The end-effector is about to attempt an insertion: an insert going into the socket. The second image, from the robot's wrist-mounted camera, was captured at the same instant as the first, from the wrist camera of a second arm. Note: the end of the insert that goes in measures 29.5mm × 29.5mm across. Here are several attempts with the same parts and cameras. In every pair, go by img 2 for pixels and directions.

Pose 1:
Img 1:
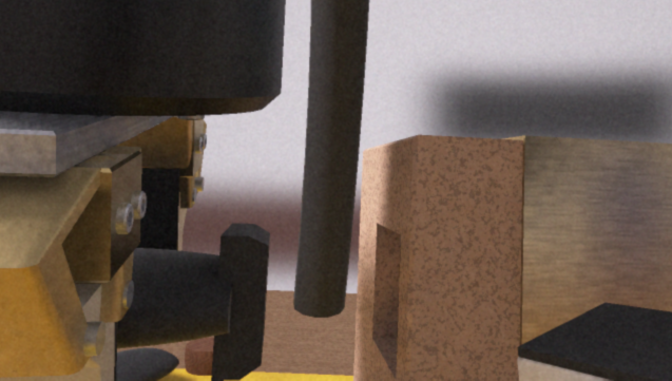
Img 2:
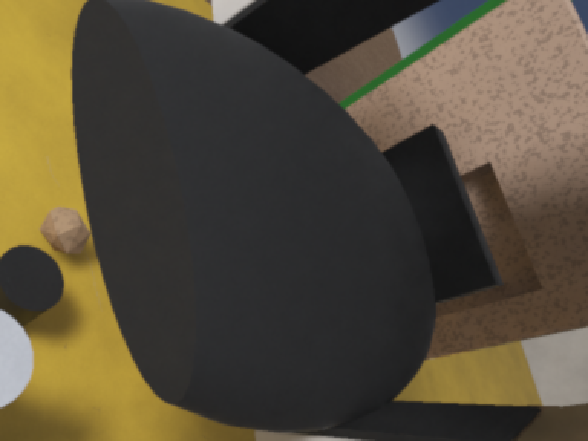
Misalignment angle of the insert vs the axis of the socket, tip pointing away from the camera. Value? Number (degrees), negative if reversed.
0
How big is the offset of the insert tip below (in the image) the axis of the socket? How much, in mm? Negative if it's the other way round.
0.0
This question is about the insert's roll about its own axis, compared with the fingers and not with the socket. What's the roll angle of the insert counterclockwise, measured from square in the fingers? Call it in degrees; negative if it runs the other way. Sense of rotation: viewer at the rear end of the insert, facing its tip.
+11
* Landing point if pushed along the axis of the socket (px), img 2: x=440, y=251

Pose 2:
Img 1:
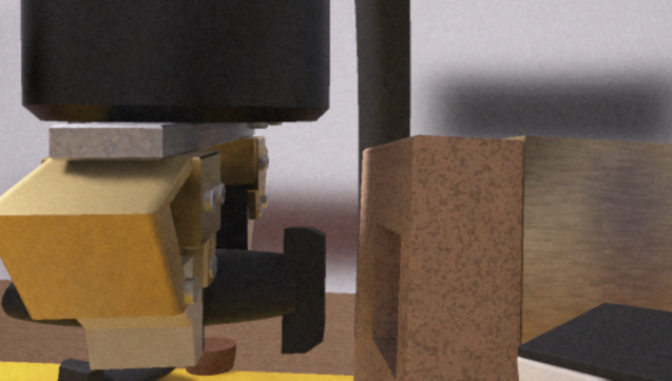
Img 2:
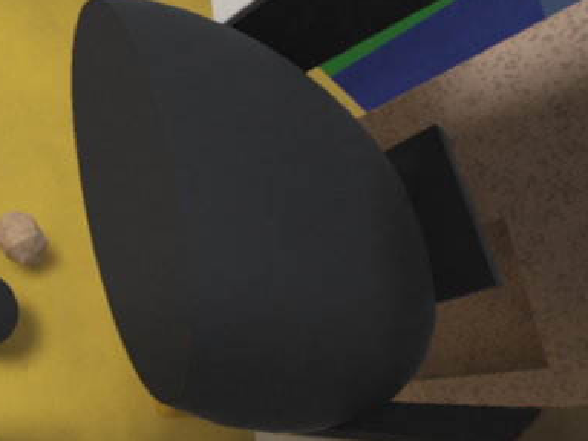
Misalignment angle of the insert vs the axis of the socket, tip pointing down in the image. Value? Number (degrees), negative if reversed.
+5
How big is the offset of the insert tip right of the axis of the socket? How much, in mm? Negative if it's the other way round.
-5.8
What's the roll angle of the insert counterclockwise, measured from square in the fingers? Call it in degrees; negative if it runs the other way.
+11
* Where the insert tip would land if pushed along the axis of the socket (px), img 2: x=416, y=241

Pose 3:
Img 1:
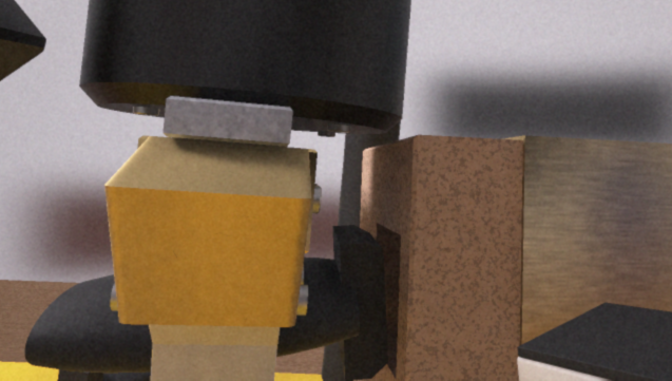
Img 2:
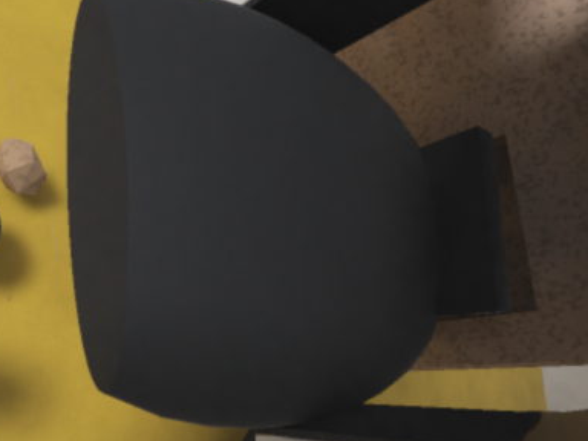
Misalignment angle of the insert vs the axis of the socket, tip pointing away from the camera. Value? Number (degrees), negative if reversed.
-6
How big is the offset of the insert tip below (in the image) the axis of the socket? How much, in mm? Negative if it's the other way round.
0.0
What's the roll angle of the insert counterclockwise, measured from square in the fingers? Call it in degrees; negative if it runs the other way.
0
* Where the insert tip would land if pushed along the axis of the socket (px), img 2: x=422, y=243
